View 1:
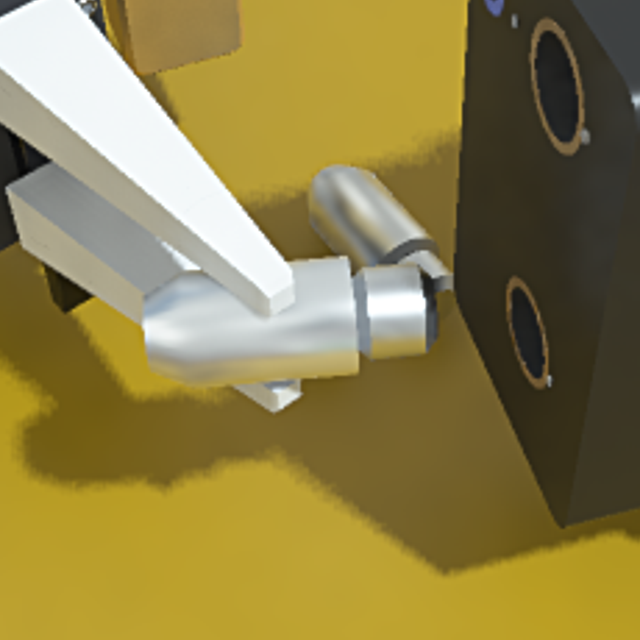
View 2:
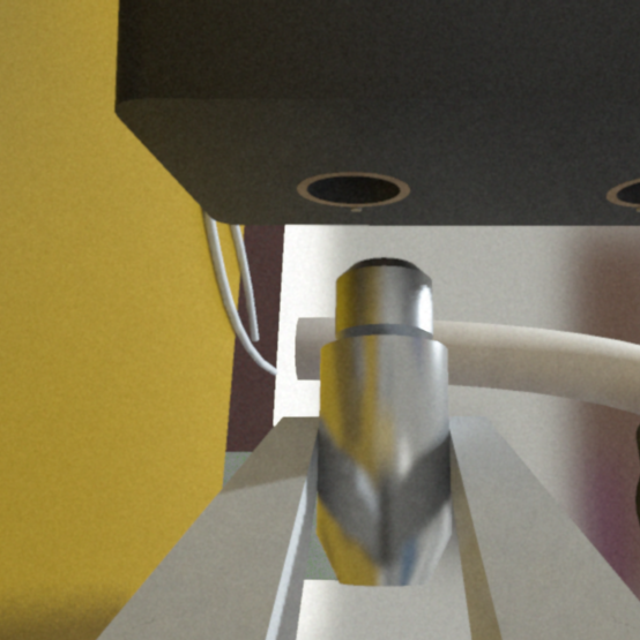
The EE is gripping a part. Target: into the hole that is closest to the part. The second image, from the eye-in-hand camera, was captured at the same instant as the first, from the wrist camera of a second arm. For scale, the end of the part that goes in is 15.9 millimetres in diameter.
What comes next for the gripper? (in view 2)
Swing the part's tail end 10° to the far side, pivoting on its tip. Shift the part 0.0052 m left and 0.0058 m to the far side. Then push it straight in.
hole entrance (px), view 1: [527, 332]
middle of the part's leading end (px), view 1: [433, 307]
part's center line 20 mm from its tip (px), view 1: [317, 318]
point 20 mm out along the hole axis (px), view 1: [416, 358]
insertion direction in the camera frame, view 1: [0.97, -0.21, 0.12]
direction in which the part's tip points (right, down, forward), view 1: [1.00, -0.09, 0.01]
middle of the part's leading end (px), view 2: [383, 269]
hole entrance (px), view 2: [353, 190]
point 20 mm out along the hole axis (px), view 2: [353, 303]
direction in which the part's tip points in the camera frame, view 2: [0.00, -0.97, 0.26]
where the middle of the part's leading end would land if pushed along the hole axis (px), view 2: [384, 180]
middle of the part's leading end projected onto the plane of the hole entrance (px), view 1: [517, 288]
